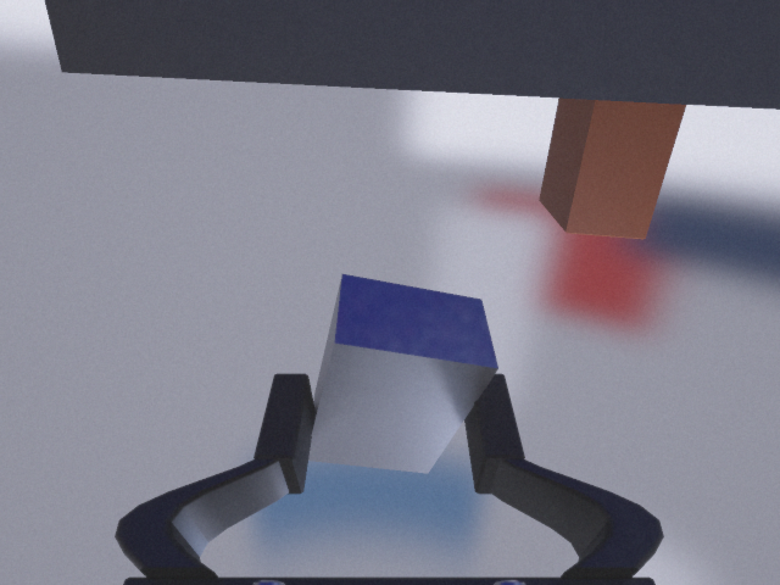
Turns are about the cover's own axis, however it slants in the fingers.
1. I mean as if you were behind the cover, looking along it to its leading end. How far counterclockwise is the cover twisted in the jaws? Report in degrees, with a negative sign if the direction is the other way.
-14
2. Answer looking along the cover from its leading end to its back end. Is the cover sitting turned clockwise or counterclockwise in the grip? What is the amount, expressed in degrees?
Counterclockwise, 14°
